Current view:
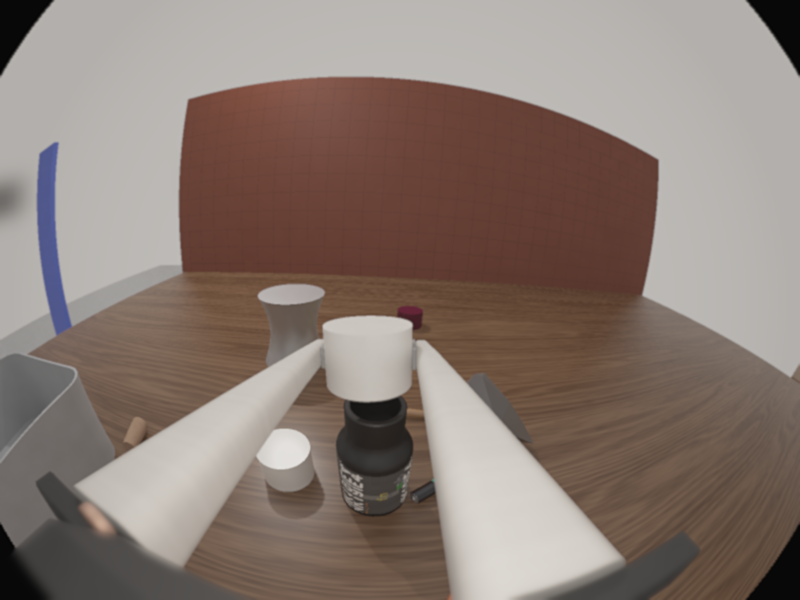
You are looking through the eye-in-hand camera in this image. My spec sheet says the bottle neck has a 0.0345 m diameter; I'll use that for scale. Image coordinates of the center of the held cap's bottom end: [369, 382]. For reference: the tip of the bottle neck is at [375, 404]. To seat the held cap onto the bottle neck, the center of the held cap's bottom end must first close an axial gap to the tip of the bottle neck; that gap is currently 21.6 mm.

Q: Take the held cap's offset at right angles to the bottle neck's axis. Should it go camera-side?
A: No.

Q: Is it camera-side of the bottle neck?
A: Yes.

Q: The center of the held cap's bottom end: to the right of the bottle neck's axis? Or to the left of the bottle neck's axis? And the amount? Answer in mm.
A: 3 mm left

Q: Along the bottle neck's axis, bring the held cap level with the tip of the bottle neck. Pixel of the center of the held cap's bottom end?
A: [368, 416]

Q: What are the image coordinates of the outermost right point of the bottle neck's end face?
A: [406, 404]

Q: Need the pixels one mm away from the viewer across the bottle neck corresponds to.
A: 1.1

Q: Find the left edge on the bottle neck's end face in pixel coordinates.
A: [345, 403]

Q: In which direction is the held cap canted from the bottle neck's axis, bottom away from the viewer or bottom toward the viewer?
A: toward

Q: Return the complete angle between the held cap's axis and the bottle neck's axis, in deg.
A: 11.2
